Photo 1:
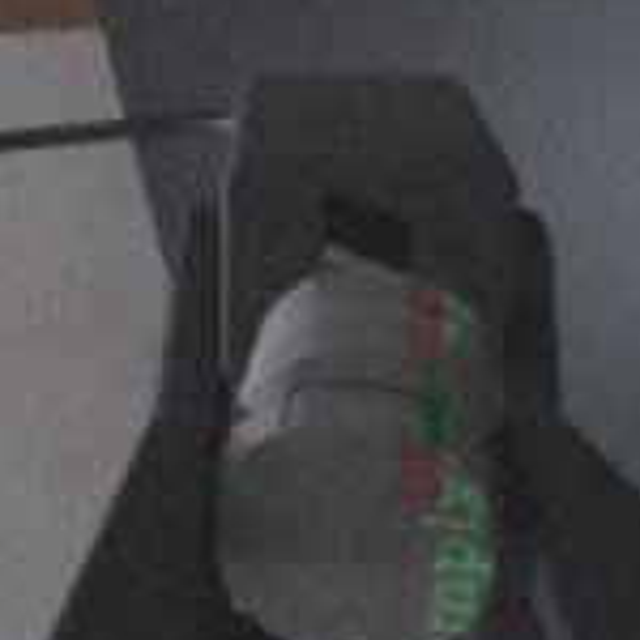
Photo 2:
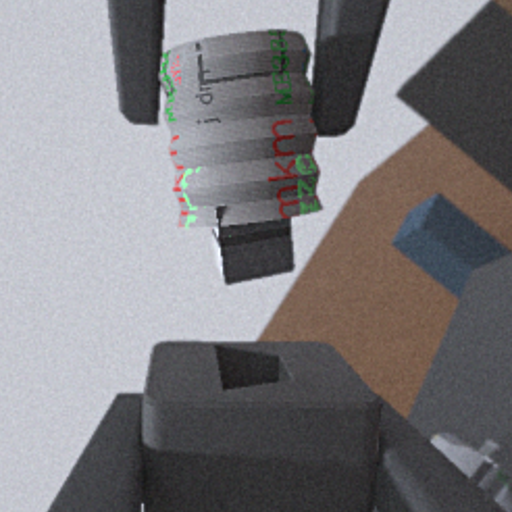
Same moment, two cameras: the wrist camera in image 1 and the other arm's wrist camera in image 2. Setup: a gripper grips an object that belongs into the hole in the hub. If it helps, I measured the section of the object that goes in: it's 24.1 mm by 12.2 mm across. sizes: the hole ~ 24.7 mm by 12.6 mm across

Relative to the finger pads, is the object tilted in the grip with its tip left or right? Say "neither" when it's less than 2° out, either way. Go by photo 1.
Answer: Right
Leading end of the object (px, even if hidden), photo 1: (377, 339)
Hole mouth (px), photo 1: (369, 276)
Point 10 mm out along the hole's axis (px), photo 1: (374, 310)
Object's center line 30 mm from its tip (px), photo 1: (358, 494)
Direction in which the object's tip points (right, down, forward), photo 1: [0.17, -0.32, 0.93]
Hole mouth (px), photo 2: (252, 365)
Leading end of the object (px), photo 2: (253, 269)
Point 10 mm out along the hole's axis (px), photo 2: (253, 311)
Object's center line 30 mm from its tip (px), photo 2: (235, 95)
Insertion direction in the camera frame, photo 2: [-0.01, 0.99, 0.17]
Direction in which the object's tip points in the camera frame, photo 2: [0.12, 0.98, 0.17]
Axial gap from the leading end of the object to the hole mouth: 18 mm
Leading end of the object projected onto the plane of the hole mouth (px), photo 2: (250, 364)
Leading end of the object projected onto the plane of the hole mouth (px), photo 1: (367, 275)
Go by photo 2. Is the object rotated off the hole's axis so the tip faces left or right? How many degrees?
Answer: Right, 7°
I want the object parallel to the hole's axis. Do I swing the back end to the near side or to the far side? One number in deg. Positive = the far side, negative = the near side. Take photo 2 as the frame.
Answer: 1
